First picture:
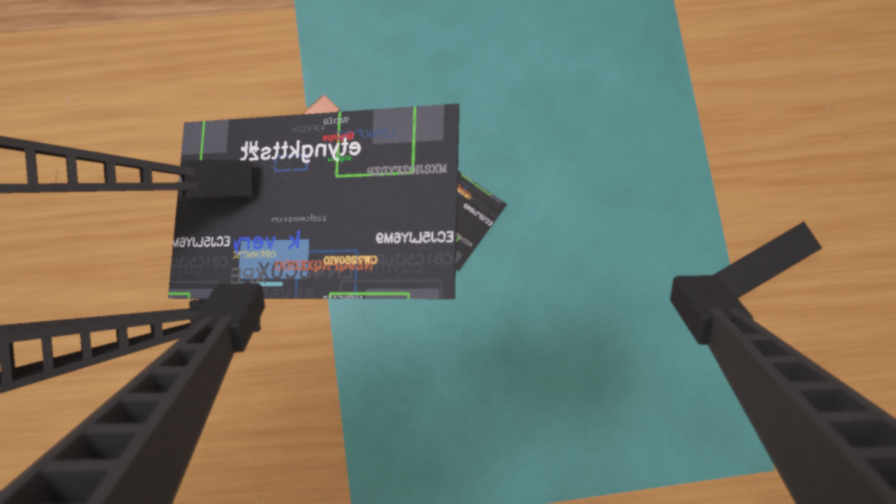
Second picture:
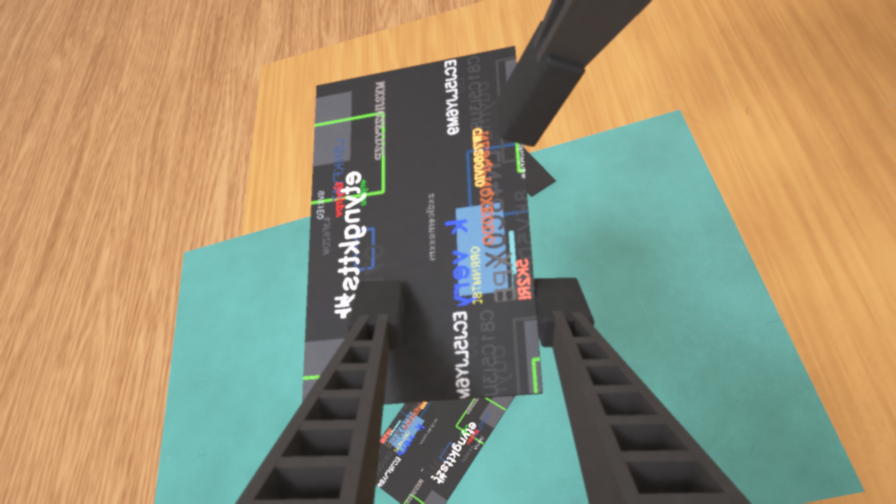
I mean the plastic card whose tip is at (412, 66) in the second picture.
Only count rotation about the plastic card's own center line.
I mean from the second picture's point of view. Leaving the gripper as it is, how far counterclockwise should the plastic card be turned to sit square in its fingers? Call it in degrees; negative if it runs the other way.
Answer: -15
